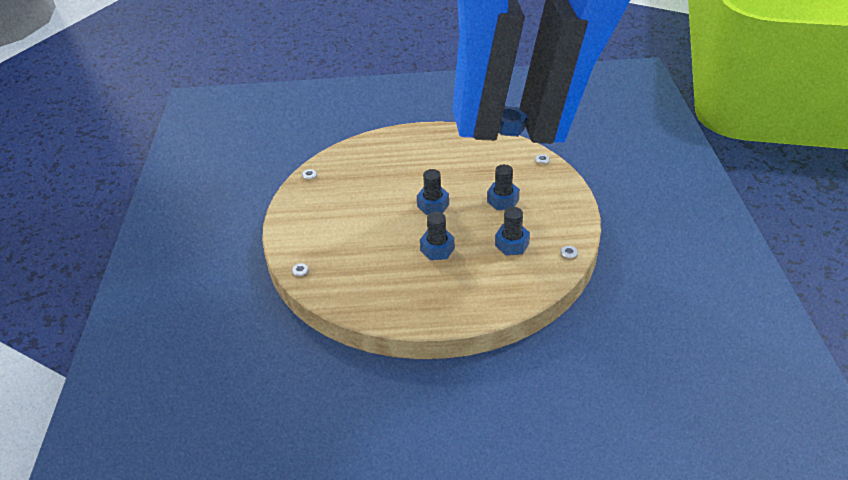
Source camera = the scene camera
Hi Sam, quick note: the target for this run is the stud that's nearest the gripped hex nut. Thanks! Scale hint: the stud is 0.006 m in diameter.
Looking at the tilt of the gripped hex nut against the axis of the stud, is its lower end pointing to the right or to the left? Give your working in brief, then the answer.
Lower end at (507, 128)
10 mm back along its center line: (514, 100)
If it were straight, that would be at (508, 101)
The difference has a component of 5.5 px to the right
At about 3.26 px/mm, that's 5.5 / 3.26 = 1.7 mm
Its top leans asin(1.7 / 10) = 10° that way, so its lower end points to the left
=> Left
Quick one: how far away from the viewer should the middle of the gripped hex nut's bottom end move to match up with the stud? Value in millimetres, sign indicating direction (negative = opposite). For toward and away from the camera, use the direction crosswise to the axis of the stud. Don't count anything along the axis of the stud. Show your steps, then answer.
Lower end at (507, 128), stud at (504, 169)
Gap along the axis ≈ 15.9 mm
Pushed straight on, it lands at (506, 168)
Its miss has a component of 0.2 px away from the viewer
Scale that way ≈ 1.81 px/mm
Offset = 0.2 / 1.81 = 0.1 mm
=> -0.1
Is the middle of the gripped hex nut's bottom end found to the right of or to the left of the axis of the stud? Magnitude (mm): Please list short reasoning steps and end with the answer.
Lower end at (507, 128), stud at (504, 169)
Gap along the axis ≈ 15.9 mm
Pushed straight on, it lands at (506, 168)
Its miss has a component of 1.9 px to the right
Scale that way ≈ 3.04 px/mm
Offset = 1.9 / 3.04 = 0.6 mm
=> Right, 0.6 mm
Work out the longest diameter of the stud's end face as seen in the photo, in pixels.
17 px
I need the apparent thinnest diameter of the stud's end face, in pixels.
10 px
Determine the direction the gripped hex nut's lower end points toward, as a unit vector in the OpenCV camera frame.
[-0.13, 0.76, 0.64]
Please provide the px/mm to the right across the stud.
3.0
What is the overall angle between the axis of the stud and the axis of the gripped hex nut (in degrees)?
10°
